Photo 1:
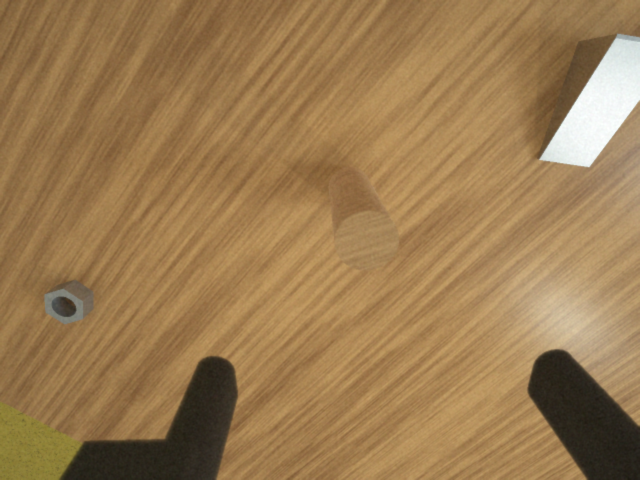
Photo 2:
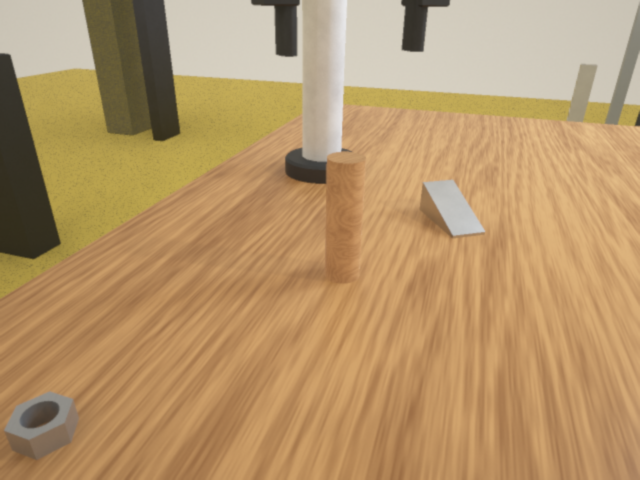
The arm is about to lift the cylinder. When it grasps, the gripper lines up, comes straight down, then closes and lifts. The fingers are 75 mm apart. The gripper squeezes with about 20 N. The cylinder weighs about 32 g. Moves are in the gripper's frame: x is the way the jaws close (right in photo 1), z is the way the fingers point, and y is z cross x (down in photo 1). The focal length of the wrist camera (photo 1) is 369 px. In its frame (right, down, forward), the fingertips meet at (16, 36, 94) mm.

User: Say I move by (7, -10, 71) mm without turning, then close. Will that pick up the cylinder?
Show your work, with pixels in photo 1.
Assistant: Open fingertips: (283, 240) and (460, 236)
Their height above the table: 90 mm
Way in: clear.
The fingers overlap it by 3 mm from their tips.
Width at the pads: 26 mm
Once gripped, the pads press on it head-on.
Weight: about 32 g
Center of mass: (356, 208), 0 mm horizontally from the middle of where it's gripped
The pads can hold that.
Answer: Yes.

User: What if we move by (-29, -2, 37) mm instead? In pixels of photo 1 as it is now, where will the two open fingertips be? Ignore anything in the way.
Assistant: (173, 302) and (389, 297)

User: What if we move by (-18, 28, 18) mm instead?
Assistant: (201, 410) and (428, 405)

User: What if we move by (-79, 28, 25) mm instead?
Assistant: (35, 396) and (249, 392)

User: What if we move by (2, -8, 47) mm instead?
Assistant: (266, 271) and (471, 267)
